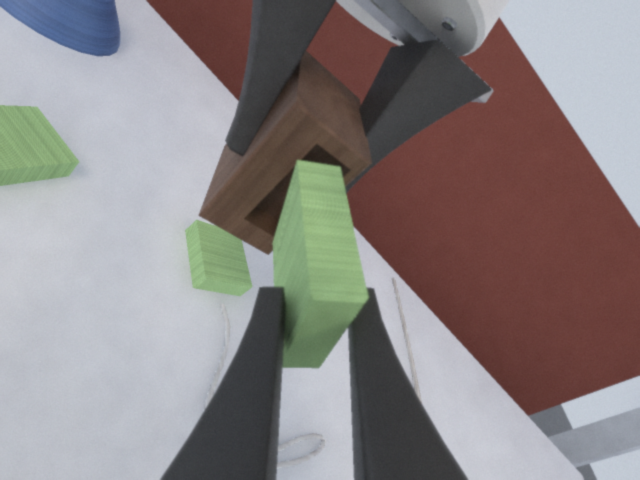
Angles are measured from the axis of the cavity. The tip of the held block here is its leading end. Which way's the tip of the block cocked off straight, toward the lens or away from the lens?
Toward
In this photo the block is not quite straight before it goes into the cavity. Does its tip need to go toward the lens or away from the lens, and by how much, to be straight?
Away from the lens, 6°
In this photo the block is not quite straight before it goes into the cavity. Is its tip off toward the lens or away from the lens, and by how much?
Toward the lens, 6°
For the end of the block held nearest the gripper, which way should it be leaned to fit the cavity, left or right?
left
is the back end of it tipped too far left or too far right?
right
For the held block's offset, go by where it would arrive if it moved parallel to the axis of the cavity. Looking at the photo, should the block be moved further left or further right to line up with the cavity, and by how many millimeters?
Further left, 3.3 mm
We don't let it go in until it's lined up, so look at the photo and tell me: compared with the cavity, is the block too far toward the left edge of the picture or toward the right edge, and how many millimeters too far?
Toward the right edge, 3.3 mm
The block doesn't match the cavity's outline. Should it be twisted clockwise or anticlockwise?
clockwise
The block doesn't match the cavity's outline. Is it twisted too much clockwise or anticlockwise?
anticlockwise
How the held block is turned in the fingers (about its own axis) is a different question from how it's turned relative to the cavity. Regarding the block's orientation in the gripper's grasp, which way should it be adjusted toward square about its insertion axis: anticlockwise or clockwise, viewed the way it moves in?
Anticlockwise
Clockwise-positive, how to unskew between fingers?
-15°
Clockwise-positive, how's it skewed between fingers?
+15°
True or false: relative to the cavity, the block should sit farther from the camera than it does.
False
